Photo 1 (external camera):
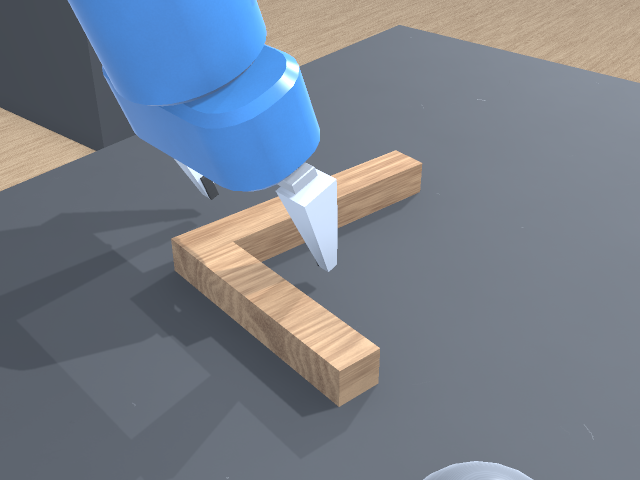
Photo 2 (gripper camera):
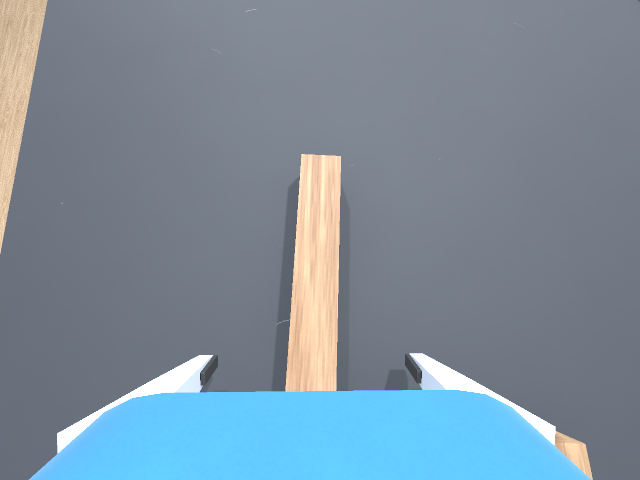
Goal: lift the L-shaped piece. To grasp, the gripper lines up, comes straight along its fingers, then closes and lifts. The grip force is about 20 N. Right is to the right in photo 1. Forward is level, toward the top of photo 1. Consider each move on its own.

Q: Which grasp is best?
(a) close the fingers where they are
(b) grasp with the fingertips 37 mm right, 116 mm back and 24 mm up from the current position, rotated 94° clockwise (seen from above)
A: (a)

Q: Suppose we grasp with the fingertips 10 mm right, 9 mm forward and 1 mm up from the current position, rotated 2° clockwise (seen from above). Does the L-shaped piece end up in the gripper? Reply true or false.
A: true

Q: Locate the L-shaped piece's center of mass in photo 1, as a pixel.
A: [297, 250]
